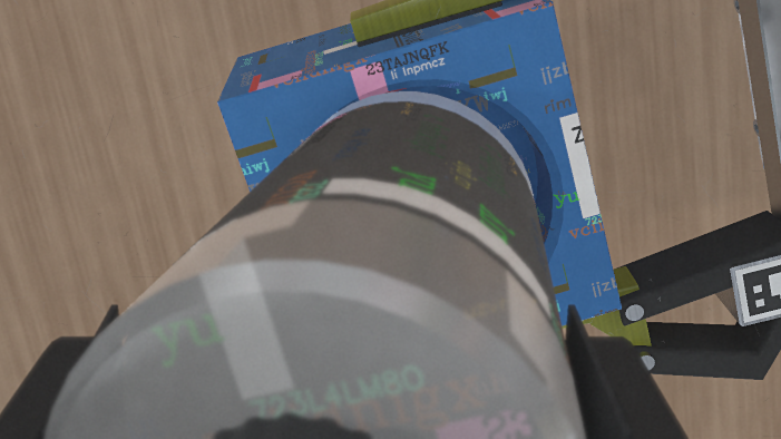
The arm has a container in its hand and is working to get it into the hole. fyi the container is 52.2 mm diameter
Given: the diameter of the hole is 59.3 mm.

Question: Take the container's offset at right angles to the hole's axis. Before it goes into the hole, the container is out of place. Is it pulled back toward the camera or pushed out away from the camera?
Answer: Pulled back

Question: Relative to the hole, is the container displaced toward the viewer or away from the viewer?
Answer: Toward the viewer

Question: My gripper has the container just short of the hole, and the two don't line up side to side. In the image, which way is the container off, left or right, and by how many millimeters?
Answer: Left, 3.2 mm

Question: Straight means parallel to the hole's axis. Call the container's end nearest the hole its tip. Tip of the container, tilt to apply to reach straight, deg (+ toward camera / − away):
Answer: 9°

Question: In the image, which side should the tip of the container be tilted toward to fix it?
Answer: Left

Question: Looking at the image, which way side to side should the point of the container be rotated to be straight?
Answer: Left
